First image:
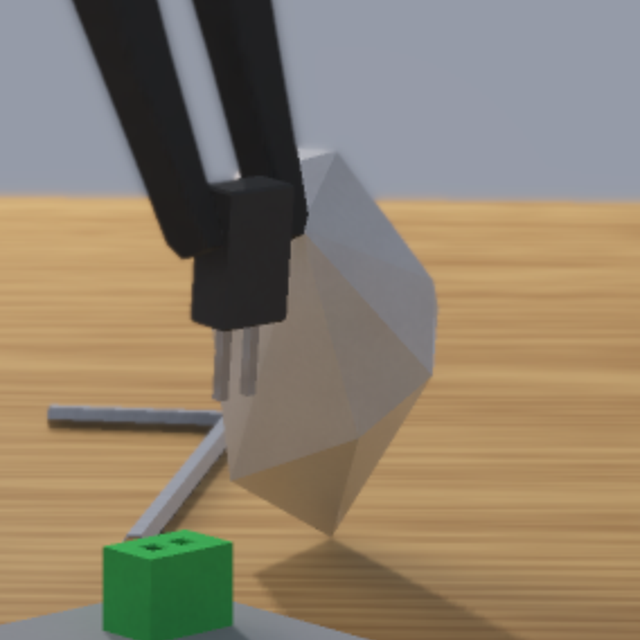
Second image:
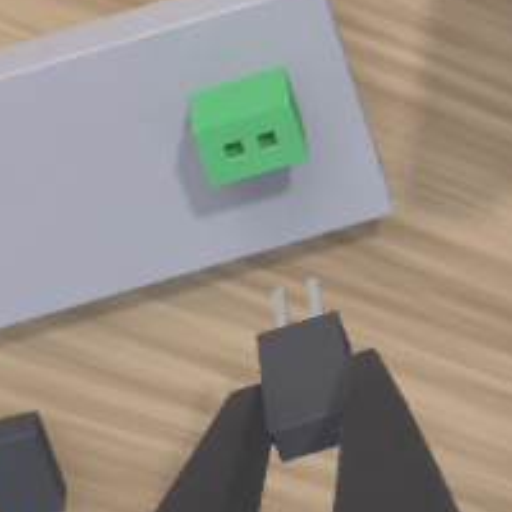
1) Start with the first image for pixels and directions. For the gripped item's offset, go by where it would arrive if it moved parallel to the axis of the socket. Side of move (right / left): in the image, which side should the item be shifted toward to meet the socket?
Left
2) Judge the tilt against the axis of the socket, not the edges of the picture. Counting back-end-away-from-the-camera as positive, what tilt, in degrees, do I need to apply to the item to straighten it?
3.9 degrees
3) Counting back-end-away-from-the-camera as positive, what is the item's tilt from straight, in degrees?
-3.9 degrees
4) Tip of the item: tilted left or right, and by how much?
Left by 2.9°
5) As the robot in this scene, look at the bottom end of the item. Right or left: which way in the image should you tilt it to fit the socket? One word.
right
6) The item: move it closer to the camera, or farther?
Farther
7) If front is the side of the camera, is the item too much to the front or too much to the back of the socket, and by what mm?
Too much to the front, 5 mm.
